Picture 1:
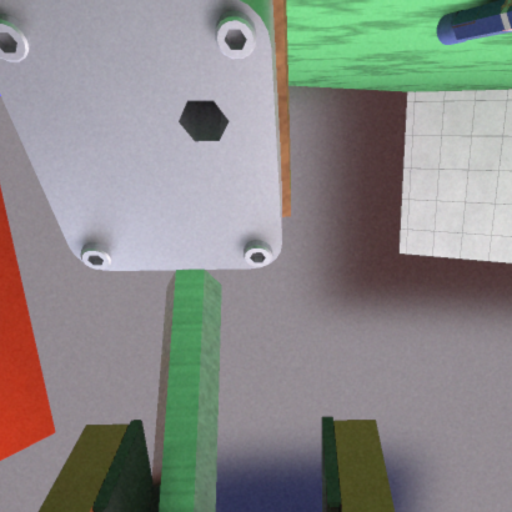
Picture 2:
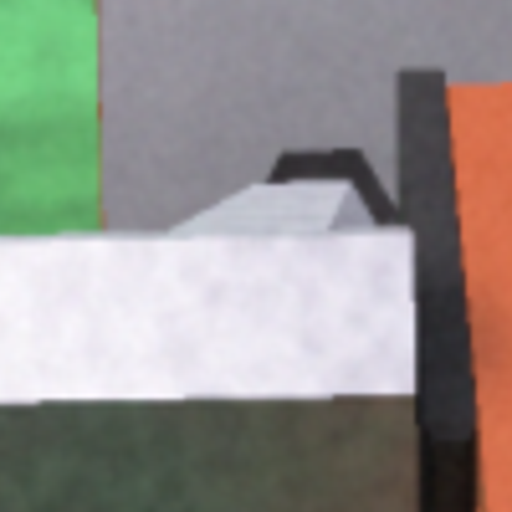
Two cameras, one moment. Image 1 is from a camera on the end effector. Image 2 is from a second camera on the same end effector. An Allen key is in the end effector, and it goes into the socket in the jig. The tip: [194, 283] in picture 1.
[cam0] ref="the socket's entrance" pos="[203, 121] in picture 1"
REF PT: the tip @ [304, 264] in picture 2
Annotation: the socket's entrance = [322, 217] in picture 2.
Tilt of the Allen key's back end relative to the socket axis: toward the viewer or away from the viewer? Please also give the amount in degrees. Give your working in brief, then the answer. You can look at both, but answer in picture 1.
Tip at [194, 283]
30 mm back along its center line: [185, 460]
If it were straight, that would be at [179, 458]
The difference has a component of 1.6 px away from the viewer
At about 3.41 px/mm, that's 1.6 / 3.41 = 0.5 mm
Its back end leans asin(0.5 / 30) = 1° that way, so its tip points toward the viewer
=> Away, 1 deg
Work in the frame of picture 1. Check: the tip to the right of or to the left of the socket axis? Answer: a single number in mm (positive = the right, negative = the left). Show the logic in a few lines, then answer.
Tip at [194, 283], socket at [203, 121]
Gap along the axis ≈ 38.2 mm
Pushed straight in, it lands at [208, 122]
Its miss has a component of 4.3 px to the right
Scale that way ≈ 5.68 px/mm
Offset = 4.3 / 5.68 = 0.8 mm
=> 0.8
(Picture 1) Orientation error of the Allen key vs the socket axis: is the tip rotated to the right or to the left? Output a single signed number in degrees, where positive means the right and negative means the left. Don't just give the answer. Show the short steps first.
Tip at [194, 283]
30 mm back along its center line: [185, 460]
If it were straight, that would be at [179, 458]
The difference has a component of 5.6 px to the right
At about 7.76 px/mm, that's 5.6 / 7.76 = 0.7 mm
Its back end leans asin(0.7 / 30) = 1° that way, so its tip points to the left
=> -1
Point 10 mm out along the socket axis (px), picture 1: [200, 158]
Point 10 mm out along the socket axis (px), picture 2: [322, 228]
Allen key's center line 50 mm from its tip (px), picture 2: [246, 378]
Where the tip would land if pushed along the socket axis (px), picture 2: [310, 214]
